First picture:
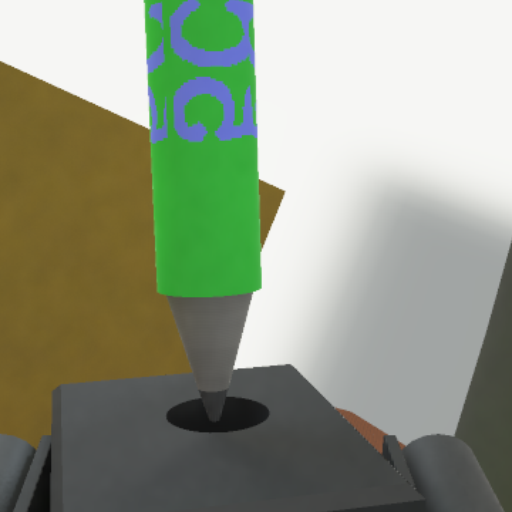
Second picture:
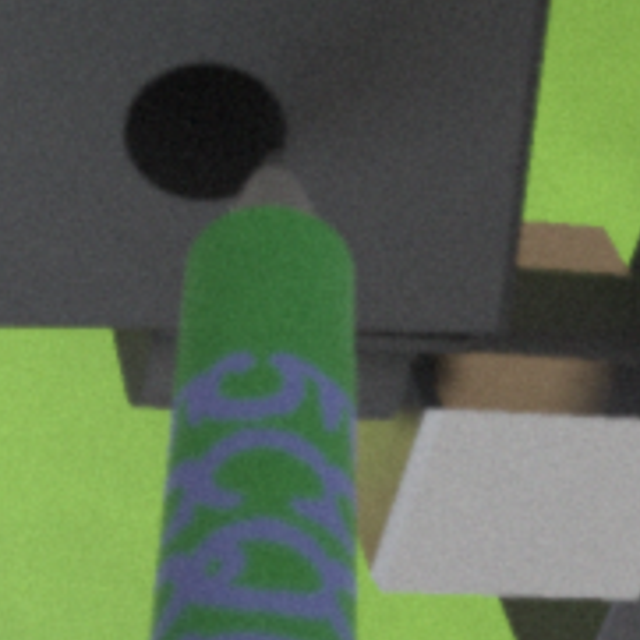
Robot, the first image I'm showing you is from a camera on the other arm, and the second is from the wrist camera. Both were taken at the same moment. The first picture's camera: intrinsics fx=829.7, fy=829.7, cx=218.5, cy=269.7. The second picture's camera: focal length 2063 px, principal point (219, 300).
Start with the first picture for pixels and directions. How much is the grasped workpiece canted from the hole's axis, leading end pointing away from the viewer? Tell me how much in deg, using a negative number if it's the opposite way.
-3
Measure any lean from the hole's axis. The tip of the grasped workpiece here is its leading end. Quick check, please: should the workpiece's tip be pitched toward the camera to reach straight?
No
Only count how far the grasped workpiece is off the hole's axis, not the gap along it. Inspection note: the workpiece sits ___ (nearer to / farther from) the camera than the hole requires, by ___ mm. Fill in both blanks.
Nearer to, 5 mm
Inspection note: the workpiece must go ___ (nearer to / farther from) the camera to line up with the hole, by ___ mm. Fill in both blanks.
Farther from, 5 mm
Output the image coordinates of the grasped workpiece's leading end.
(214, 419)
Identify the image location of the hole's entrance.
(217, 413)
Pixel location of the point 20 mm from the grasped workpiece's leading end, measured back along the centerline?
(207, 230)
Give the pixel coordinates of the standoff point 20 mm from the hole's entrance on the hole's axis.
(211, 235)
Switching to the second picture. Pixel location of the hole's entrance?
(205, 133)
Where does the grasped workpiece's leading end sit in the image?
(274, 158)
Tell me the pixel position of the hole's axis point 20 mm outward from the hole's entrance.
(205, 306)
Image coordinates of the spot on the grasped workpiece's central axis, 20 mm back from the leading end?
(267, 332)
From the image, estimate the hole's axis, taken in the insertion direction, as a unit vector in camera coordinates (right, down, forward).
[-0.01, -0.60, 0.80]
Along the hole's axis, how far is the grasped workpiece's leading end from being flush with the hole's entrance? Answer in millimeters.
1 mm
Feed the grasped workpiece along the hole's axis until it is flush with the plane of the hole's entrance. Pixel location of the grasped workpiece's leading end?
(274, 149)
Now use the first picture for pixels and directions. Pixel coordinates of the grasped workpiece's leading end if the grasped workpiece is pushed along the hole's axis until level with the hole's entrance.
(214, 430)
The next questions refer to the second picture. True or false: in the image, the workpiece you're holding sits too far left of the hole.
False
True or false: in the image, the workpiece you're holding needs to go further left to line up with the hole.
True
